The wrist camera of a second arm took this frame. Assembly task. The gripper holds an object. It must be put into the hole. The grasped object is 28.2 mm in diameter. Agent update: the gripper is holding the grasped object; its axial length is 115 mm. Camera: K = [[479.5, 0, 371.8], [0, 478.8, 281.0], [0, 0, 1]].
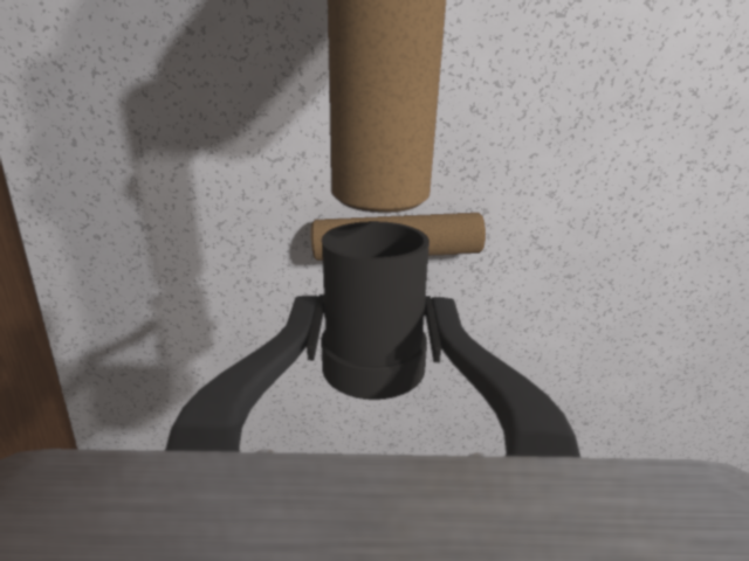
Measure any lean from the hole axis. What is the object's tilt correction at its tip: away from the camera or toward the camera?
The tip needs 3° toward the camera.

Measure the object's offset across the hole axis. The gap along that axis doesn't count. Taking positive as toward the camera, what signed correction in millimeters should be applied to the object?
+2 mm

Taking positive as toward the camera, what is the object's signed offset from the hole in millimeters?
-2 mm

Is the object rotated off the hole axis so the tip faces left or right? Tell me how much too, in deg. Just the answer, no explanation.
1 degree left
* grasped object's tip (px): (380,198)
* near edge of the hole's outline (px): (374,257)
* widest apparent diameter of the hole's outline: 97 px
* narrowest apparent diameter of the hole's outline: 35 px
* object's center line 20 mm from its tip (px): (382,126)
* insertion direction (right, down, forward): [-0.01, 0.90, 0.44]
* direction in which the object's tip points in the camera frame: [-0.02, 0.88, 0.48]
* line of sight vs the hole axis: 69 degrees
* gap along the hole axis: 12 mm
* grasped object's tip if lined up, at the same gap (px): (375,200)
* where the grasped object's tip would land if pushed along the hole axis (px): (379,235)
